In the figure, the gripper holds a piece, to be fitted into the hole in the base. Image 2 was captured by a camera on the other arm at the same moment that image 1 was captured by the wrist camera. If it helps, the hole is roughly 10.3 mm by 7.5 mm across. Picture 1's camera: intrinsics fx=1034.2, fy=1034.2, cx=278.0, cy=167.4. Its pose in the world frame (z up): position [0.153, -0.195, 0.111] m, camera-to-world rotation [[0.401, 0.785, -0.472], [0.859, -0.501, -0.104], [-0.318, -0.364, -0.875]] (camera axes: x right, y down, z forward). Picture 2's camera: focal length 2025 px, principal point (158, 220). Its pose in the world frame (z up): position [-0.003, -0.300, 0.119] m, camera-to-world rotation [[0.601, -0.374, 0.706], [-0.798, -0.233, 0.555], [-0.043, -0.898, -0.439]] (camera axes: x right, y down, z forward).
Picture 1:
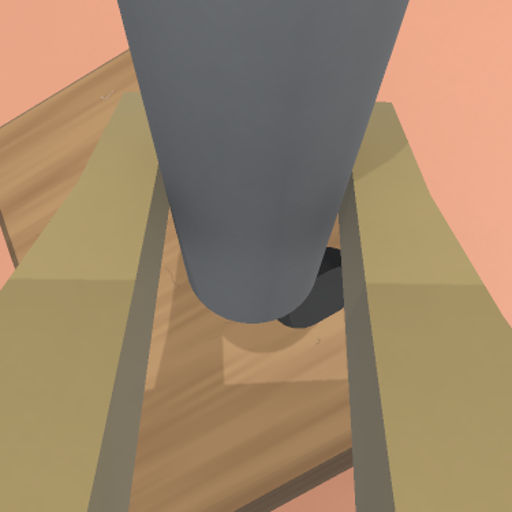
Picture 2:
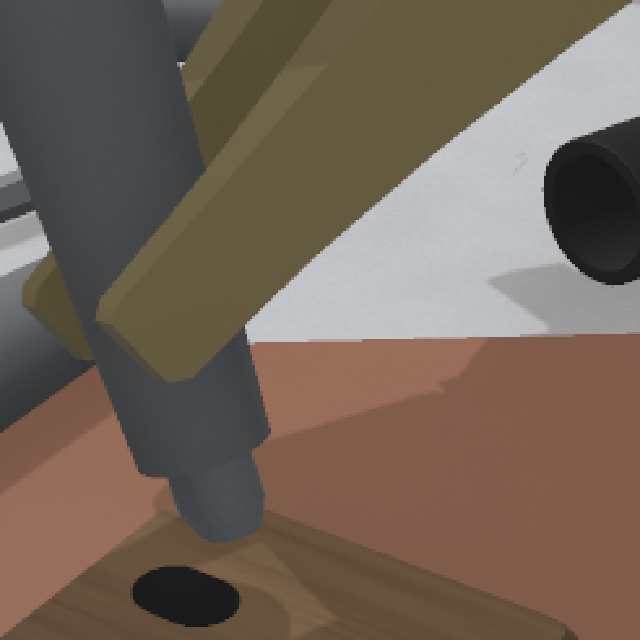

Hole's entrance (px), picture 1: (312, 287)
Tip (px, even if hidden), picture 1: (250, 293)
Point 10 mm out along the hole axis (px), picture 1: (282, 260)
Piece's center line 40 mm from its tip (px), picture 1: (259, 63)
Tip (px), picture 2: (229, 528)
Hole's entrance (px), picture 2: (185, 595)
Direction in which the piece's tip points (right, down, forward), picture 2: [0.30, 0.94, 0.17]
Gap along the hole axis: 8.6 mm
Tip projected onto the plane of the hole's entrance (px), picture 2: (232, 609)
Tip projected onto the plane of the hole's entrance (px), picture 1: (278, 313)
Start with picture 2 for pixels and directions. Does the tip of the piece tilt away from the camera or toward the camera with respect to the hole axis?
Toward
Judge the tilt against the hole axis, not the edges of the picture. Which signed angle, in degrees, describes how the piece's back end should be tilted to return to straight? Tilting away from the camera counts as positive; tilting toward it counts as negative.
-16°
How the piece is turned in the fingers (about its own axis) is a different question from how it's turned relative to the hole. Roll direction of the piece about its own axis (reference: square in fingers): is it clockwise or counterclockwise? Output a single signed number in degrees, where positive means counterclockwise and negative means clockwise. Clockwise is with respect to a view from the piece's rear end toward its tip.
0
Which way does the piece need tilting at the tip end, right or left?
Left
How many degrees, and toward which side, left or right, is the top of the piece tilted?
15 degrees, left
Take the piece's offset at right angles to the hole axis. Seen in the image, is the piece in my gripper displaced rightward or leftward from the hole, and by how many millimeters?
Rightward, 4.1 mm
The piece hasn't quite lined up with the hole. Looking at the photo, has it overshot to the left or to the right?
It has overshot to the right.
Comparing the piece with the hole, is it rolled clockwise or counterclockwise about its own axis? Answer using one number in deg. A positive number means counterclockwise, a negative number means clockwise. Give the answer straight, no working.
-26
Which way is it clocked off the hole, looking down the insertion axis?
Clockwise
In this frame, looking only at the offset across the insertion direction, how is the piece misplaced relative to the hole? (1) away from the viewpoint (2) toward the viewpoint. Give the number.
2
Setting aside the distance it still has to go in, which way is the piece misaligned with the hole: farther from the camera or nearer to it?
Nearer
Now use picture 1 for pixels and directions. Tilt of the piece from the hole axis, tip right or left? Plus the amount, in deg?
Left, 21°
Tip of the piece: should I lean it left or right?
Right.
